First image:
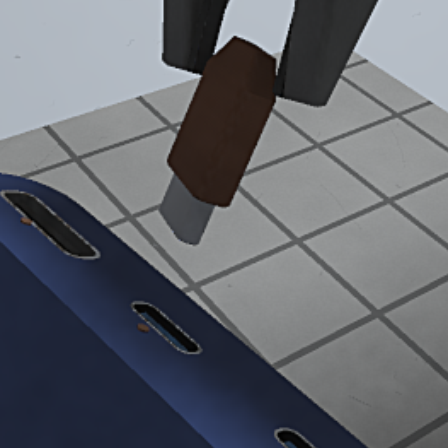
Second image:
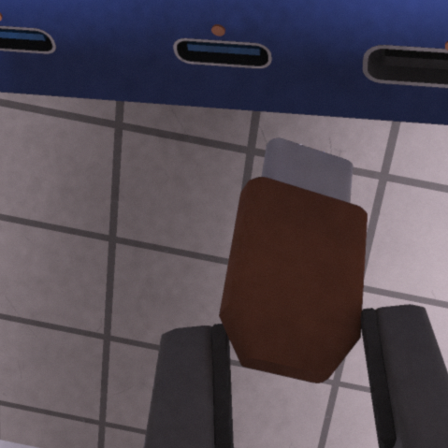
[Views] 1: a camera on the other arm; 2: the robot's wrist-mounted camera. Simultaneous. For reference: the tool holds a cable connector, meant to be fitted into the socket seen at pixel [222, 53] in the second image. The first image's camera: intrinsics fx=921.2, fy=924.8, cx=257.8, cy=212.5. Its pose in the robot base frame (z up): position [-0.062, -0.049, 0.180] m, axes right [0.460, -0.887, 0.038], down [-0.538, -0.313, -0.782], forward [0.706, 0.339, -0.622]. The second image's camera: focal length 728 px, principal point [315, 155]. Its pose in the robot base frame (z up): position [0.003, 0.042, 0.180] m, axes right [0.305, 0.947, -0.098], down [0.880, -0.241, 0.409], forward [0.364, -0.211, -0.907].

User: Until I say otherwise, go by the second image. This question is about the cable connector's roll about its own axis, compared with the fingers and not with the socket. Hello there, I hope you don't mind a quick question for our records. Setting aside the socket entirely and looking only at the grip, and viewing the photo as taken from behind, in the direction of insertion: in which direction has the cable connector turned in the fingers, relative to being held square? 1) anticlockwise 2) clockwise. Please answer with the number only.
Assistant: 2

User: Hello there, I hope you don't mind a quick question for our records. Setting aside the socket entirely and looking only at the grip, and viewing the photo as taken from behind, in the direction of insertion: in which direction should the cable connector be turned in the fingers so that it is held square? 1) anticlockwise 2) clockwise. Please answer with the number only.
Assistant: 1

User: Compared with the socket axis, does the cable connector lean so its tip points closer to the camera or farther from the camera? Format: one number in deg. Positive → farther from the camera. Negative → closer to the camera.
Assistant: -1.2

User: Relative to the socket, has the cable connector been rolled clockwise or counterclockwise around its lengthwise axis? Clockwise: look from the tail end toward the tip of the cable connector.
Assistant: clockwise

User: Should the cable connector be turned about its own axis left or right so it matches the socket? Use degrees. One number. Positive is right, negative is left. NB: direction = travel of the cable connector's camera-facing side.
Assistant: -24.3

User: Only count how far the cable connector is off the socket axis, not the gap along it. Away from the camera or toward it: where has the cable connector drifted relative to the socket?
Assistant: Away from it

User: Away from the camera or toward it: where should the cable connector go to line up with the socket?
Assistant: Toward it
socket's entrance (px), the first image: [165, 327]
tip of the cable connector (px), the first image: [177, 227]
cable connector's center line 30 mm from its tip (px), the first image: [245, 69]
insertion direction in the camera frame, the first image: [-0.39, 0.88, 0.28]
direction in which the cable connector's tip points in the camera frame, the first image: [-0.40, 0.88, 0.25]
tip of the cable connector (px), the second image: [310, 155]
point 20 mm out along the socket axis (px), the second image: [196, 157]
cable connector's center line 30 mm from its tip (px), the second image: [288, 340]
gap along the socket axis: 10.5 mm
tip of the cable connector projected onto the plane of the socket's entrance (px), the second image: [317, 104]
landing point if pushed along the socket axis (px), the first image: [156, 278]

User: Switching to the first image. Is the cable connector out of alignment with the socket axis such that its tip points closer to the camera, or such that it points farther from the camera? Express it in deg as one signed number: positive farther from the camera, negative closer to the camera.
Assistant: -1.6

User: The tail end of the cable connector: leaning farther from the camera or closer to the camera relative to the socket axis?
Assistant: farther
